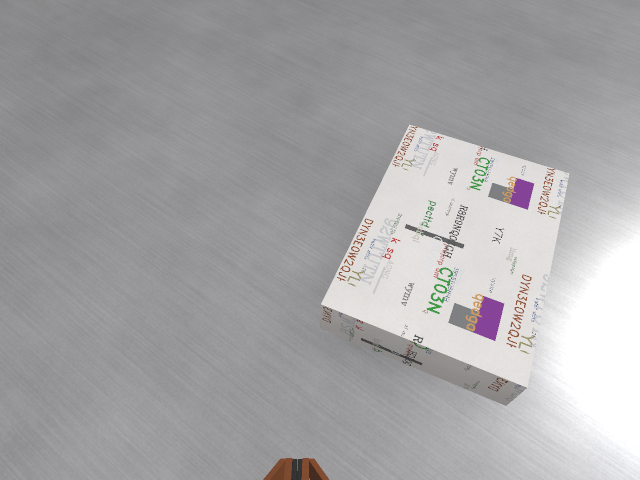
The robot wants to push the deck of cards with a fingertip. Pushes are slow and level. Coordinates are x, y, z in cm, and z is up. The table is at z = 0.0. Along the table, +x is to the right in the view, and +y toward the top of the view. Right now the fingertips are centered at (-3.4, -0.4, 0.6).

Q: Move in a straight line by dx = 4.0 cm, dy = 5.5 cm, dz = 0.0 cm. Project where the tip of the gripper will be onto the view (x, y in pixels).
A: (411, 303)

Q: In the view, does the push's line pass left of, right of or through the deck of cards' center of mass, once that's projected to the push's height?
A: Through it

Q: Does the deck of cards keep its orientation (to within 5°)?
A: Yes
